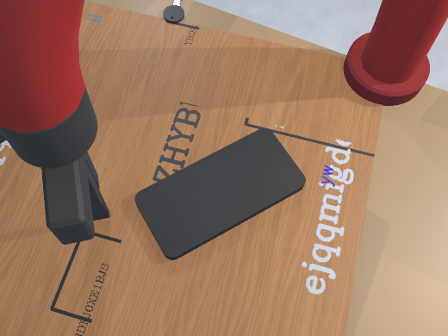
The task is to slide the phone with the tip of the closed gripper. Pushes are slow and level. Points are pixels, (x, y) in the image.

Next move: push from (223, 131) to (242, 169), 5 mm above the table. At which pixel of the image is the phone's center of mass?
(220, 190)

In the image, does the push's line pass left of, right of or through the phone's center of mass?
Right of it

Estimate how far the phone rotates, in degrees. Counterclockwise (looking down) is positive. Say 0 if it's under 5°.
-18
